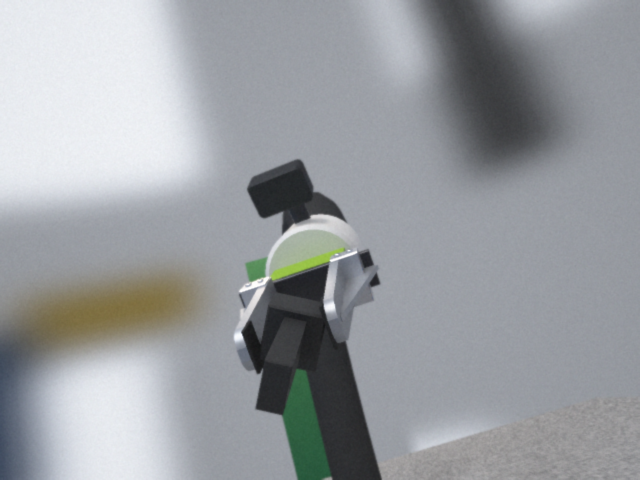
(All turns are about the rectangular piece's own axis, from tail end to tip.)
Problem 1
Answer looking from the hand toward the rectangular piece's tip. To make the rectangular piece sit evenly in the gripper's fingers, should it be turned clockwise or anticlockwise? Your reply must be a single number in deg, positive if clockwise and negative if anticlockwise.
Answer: 31
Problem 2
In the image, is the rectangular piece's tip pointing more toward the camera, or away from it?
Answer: toward
